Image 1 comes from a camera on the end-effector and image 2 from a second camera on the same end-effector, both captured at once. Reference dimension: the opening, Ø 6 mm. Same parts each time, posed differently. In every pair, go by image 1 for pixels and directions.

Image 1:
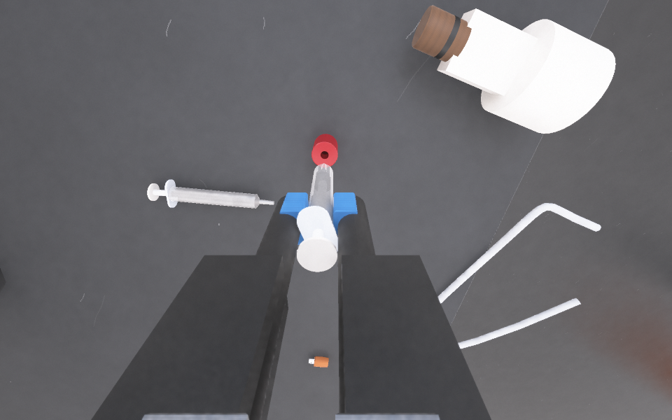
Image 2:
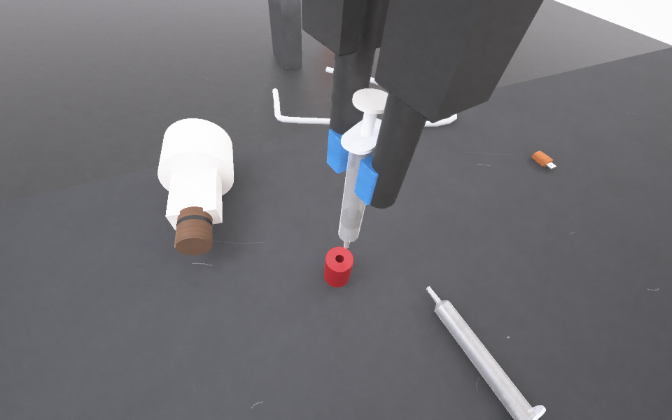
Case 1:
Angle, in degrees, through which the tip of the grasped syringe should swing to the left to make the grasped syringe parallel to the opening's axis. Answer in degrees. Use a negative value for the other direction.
-1

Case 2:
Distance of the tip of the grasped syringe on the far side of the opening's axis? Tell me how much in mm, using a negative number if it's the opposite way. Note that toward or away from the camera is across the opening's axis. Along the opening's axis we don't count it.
3.7

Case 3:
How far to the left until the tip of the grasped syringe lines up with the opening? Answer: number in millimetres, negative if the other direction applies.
0.6
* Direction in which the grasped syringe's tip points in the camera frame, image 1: [-0.01, -0.46, 0.89]

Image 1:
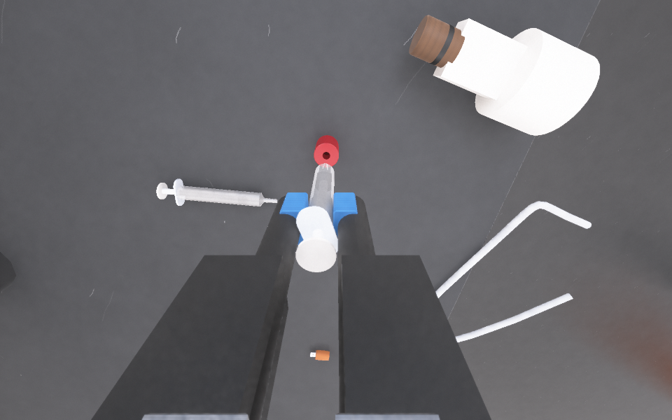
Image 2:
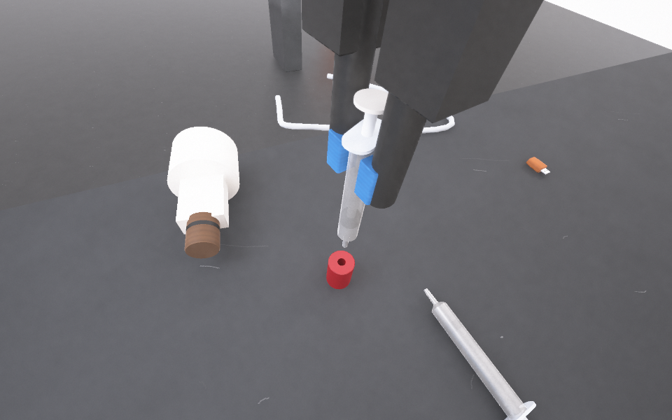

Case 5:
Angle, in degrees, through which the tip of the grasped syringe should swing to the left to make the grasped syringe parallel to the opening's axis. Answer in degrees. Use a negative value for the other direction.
0

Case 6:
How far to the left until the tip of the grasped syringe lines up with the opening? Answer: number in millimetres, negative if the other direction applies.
0.1

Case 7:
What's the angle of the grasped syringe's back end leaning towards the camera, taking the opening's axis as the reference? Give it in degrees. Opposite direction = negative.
0
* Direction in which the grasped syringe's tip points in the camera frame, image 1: [0.00, -0.47, 0.88]

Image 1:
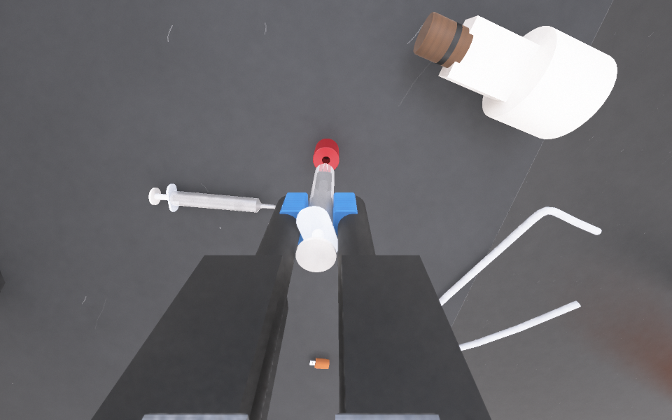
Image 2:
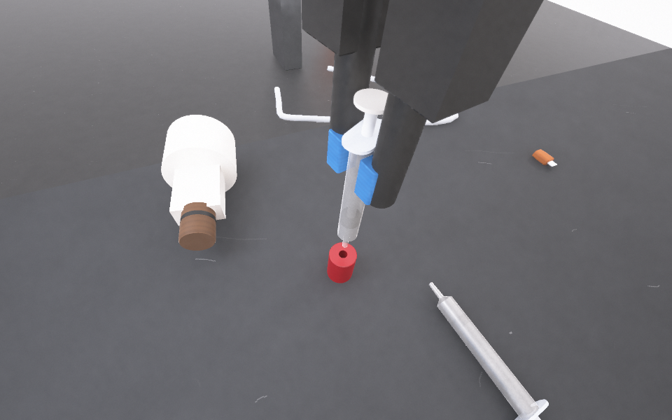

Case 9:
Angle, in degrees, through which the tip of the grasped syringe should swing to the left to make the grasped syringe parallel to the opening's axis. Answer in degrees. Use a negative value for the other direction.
0

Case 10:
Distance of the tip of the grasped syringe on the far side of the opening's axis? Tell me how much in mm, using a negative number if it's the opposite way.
0.0

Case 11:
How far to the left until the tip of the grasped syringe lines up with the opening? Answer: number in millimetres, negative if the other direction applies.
0.0

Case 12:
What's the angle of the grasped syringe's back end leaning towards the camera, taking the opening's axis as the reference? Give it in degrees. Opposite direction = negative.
0
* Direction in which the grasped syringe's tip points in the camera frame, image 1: [0.00, -0.47, 0.88]
